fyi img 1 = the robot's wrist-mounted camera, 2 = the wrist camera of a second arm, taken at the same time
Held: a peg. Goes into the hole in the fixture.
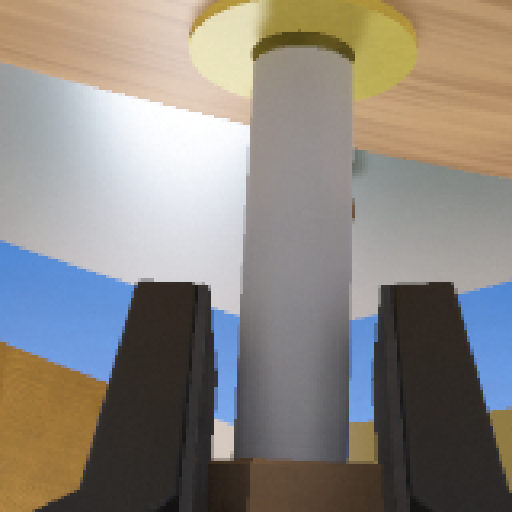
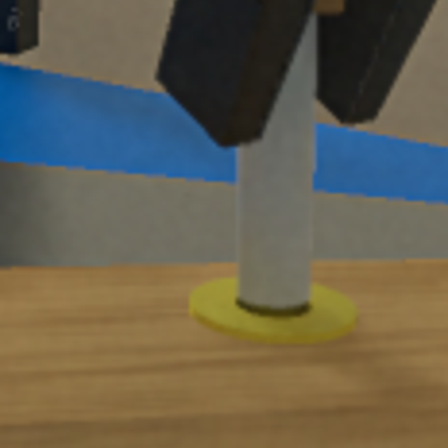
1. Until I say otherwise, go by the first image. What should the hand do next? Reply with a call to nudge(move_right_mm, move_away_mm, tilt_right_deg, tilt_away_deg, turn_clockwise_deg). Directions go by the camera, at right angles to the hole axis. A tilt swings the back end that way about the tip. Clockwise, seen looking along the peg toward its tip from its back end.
nudge(-0.1, 0.0, 0, -4, 0)
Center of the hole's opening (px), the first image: (302, 56)
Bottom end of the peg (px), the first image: (303, 62)
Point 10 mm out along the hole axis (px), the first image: (300, 152)
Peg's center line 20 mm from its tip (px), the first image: (296, 267)
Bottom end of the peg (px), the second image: (273, 300)
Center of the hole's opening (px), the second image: (273, 304)
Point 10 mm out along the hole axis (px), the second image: (279, 231)
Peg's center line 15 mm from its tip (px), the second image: (275, 186)
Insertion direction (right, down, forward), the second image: [-0.13, 0.90, 0.41]
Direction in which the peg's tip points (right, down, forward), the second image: [-0.07, 0.93, 0.37]
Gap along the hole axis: 0.6 mm
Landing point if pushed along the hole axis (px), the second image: (273, 304)
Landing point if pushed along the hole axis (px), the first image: (303, 56)
